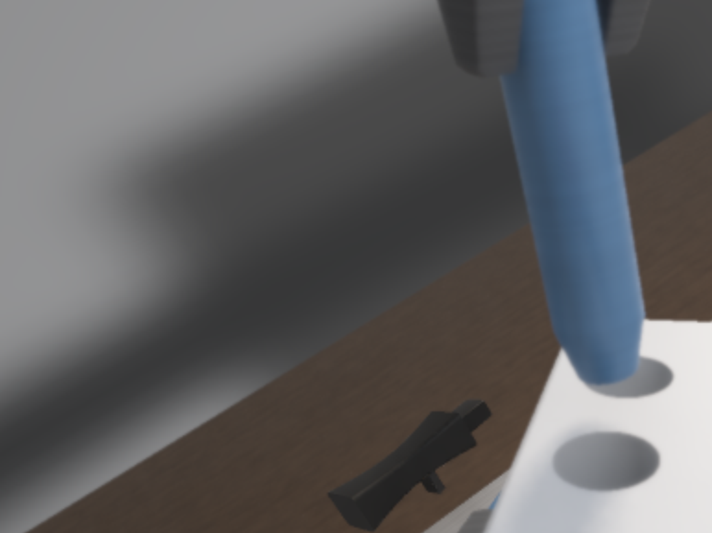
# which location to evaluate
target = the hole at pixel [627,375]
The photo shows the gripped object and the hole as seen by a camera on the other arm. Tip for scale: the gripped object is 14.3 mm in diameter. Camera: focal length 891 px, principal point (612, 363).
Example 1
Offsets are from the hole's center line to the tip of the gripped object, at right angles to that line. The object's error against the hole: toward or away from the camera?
Toward
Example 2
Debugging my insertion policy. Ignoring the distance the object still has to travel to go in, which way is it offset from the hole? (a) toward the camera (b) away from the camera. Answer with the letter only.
a
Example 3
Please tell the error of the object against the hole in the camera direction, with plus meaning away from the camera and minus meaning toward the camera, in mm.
-9 mm
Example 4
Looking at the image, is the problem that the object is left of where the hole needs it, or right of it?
It's left of it.
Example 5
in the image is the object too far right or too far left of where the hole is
too far left
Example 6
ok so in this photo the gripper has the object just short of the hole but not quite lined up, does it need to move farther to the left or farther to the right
farther to the right
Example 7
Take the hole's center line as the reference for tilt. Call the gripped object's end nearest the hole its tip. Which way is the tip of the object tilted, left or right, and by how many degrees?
Right, 8 degrees
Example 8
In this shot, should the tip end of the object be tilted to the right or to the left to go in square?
It should be tilted to the left.
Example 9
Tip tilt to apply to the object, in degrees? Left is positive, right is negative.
+8°
